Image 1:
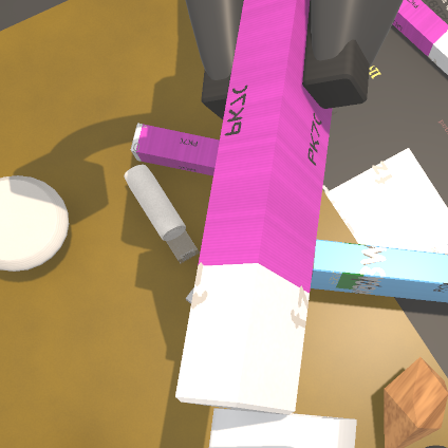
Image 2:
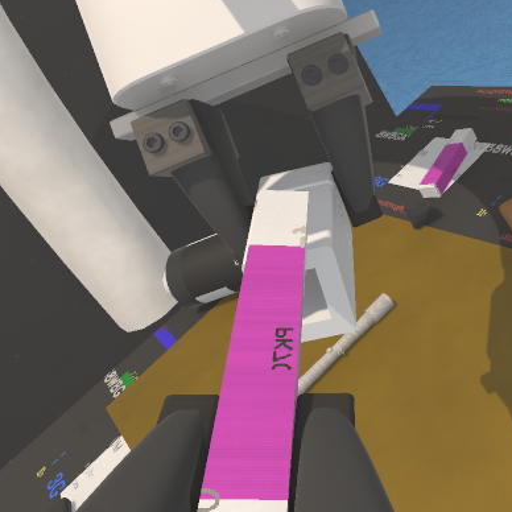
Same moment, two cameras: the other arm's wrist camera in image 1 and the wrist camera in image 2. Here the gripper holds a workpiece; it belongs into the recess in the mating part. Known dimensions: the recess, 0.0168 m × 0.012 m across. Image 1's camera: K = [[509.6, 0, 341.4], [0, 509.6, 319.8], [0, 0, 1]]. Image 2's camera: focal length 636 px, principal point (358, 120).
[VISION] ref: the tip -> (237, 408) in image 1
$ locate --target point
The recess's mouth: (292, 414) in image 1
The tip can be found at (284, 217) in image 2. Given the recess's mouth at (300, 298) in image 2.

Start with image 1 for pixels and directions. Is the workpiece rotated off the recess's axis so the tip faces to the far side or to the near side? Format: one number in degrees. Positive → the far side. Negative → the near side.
-2
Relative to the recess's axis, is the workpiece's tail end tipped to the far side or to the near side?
far side
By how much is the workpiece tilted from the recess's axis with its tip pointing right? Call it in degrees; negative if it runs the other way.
-1
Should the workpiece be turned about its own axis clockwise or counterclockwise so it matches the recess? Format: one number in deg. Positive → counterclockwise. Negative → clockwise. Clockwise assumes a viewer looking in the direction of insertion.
+17
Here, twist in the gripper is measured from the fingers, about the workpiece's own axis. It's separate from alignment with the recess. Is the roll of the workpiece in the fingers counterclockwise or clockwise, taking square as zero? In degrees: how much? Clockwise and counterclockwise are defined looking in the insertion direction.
clockwise, 3°
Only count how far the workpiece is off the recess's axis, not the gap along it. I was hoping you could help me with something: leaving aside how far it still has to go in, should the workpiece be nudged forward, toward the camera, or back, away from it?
back
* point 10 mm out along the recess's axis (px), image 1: (297, 365)
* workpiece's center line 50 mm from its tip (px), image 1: (279, 125)
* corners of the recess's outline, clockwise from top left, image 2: (268, 278), (315, 268), (331, 318), (287, 328)
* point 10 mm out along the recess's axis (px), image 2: (298, 326)
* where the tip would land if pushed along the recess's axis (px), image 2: (284, 216)
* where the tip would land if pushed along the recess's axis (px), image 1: (237, 411)
